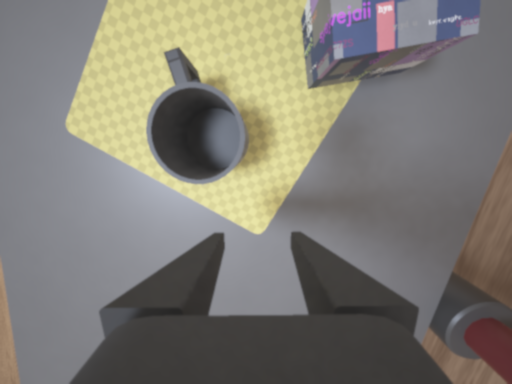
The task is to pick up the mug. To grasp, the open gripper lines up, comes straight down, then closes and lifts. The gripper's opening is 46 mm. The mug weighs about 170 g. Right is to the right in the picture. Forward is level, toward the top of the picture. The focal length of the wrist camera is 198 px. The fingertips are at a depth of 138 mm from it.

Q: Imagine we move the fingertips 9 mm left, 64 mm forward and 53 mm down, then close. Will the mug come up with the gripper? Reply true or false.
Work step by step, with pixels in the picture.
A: Open fingertips: (220, 146) and (272, 145)
Their height above the table: 46 mm
Way in: clear.
The fingers overlap it by 34 mm from their tips.
Width at the pads: 6 mm
Once gripped, the pads press on it head-on.
Weight: about 170 g
Center of mass: (207, 131), 37 mm horizontally from the middle of where it's gripped
The pads can hold that.
Answer: true
